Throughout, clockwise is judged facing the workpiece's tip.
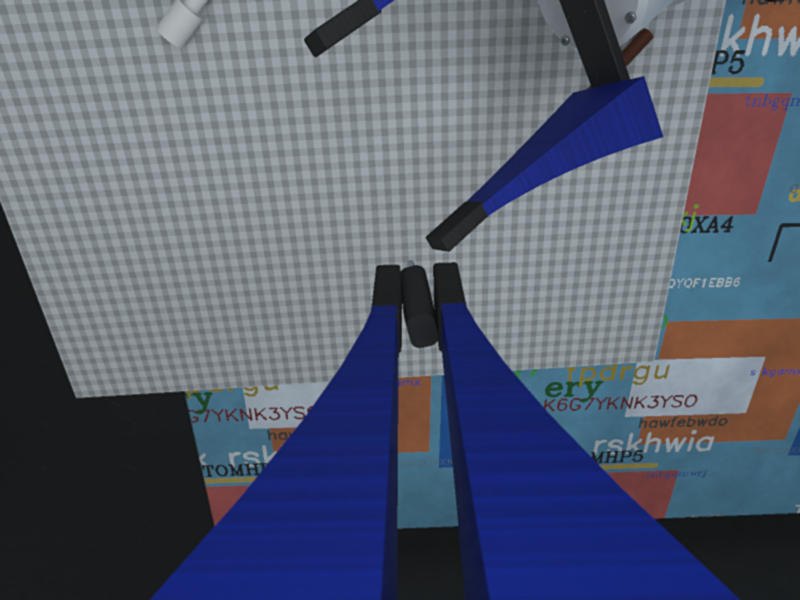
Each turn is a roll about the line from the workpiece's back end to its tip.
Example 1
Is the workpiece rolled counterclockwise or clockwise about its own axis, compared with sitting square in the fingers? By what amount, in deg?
11 deg clockwise
